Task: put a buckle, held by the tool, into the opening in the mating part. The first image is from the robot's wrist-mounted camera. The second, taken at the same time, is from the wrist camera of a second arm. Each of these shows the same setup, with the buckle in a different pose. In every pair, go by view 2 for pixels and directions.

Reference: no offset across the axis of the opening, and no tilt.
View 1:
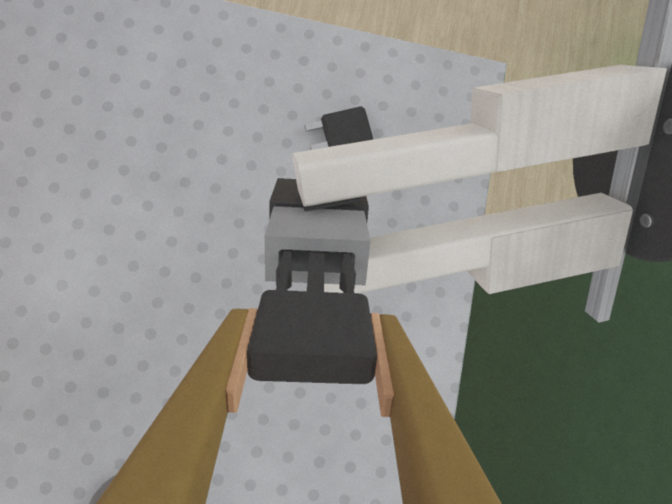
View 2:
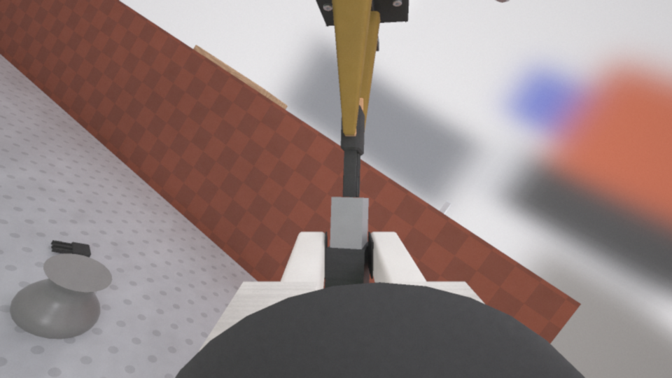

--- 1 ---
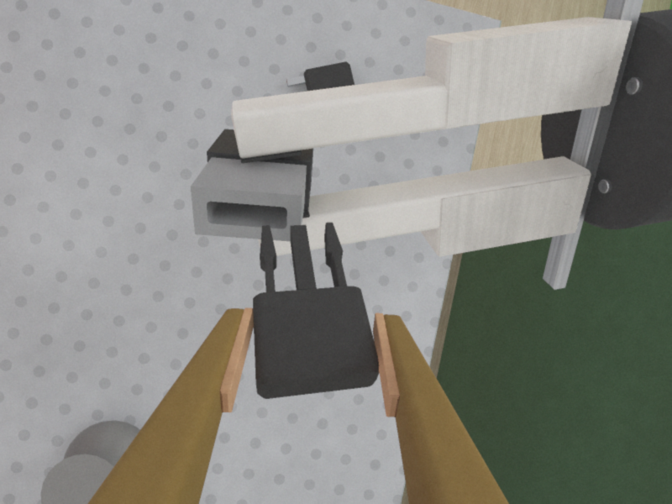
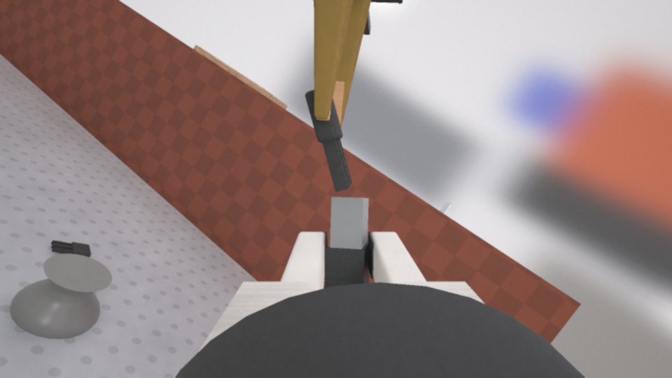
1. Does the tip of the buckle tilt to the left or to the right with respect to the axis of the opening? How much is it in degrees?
Right, 16.8°
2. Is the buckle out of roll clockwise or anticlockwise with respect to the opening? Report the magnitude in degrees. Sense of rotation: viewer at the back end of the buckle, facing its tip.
Anticlockwise, 1.7°
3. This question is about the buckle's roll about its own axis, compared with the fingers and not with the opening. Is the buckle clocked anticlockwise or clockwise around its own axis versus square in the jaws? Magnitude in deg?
Clockwise, 1.3°
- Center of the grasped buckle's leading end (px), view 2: (344, 187)
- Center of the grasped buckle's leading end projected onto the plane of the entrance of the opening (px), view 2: (344, 197)
